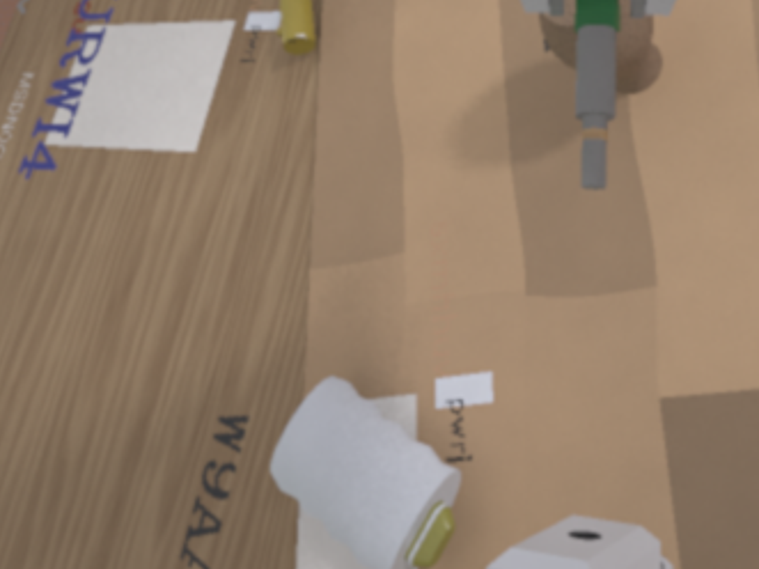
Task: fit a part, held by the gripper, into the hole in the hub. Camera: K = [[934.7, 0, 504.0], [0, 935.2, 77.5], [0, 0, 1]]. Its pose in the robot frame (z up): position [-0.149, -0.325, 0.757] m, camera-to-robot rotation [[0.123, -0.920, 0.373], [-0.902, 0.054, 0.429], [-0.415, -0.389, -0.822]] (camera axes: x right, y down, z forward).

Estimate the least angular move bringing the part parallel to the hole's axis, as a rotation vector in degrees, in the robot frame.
[0, -4, -2]
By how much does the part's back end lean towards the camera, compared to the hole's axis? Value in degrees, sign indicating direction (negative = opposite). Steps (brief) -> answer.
If it were straight, the part would be seen about 96° from end-on
It's seen about 101° from end-on
Its back end leans 101 - 96 = 5° farther from the camera, so its leading end points closer to the camera
Answer: -5
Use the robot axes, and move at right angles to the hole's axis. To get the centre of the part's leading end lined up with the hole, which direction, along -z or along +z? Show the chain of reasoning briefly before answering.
Move right ≈ 0.0 mm, along [0.06, -0.94, -0.34]
Move farther from the camera ≈ -2.2 mm, along [0.17, 0.35, -0.92]
z: 0.0 × -0.34 + -2.2 × -0.92 = 2.0 mm
Answer: +z
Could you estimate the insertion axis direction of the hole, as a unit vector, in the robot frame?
[-0.98, 0.00, -0.18]
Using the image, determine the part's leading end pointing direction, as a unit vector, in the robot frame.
[-0.99, -0.03, -0.11]
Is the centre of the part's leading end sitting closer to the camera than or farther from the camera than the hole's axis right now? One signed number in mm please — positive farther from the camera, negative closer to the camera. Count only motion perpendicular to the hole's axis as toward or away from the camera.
2.2
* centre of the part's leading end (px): (593, 187)
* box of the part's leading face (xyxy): [580, 185, 606, 190]
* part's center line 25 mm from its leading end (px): (596, 33)
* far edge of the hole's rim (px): (585, 531)
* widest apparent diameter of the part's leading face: 25 px
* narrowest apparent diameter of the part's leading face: 5 px
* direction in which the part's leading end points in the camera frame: [-0.05, 0.95, -0.30]
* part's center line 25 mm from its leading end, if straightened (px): (597, 29)
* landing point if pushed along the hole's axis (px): (584, 531)
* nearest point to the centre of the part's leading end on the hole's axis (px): (593, 186)
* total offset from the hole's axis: 2.2 mm
